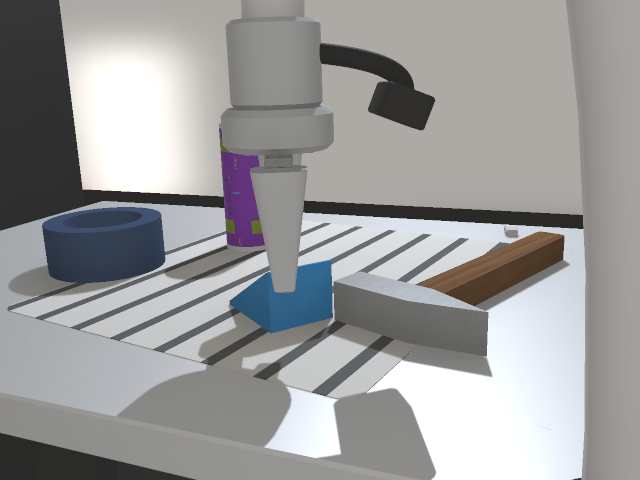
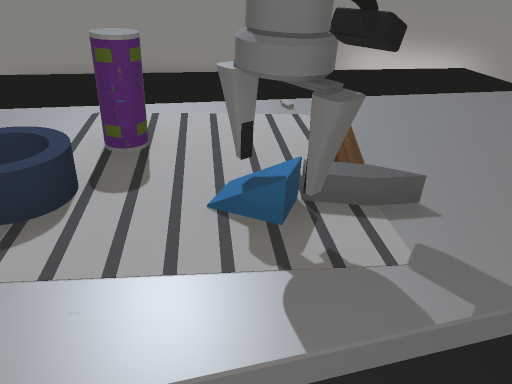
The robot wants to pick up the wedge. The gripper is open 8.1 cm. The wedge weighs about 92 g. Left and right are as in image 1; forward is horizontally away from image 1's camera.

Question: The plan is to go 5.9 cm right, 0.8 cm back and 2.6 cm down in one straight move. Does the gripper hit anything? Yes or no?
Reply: No
